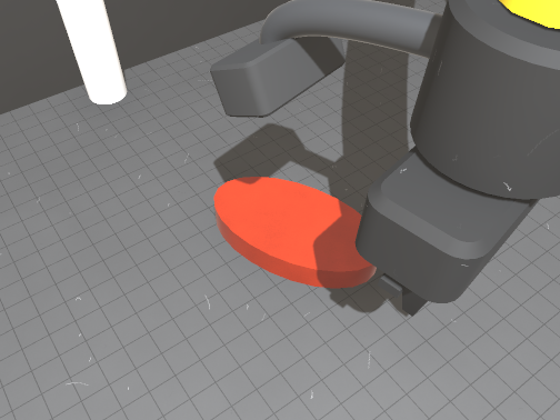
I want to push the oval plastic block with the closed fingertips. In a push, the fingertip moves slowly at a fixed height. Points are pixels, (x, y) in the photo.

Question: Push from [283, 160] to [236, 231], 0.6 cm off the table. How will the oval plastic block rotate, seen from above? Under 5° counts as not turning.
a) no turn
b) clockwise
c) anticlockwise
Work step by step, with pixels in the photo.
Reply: In the photo, it goes mostly down.
The center of mass is at [293, 229].
The push's line passes left of the center of mass.
Pushing down, left of the center of mass, turns it counterclockwise.
Answer: c
